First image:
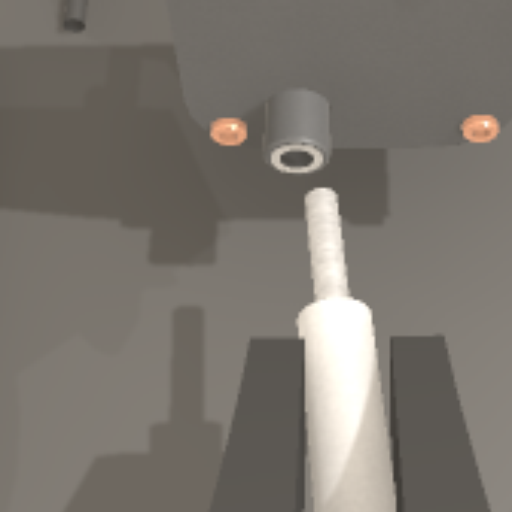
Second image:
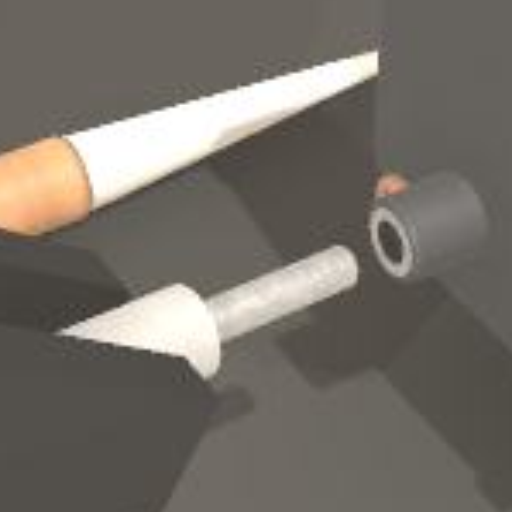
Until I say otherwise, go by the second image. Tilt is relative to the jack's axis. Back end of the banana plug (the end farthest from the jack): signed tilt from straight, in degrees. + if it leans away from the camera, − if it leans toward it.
-7°
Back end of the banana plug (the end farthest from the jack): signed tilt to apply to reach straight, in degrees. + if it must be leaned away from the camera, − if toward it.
7°
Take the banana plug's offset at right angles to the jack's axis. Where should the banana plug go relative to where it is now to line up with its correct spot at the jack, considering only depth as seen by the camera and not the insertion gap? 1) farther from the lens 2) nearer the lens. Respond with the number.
1
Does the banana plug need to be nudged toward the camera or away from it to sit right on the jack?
Away from it
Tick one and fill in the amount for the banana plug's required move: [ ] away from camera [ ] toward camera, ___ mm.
Away from camera, 4.2 mm
